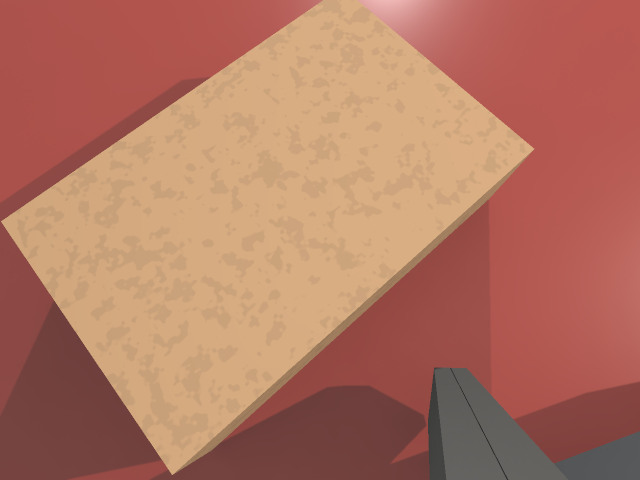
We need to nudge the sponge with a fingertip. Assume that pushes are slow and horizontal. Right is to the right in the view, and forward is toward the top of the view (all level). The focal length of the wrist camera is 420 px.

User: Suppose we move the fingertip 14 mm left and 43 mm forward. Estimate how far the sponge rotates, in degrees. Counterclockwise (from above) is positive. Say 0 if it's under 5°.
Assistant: 19

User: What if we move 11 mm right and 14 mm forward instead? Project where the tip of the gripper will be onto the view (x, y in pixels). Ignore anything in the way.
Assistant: (483, 328)
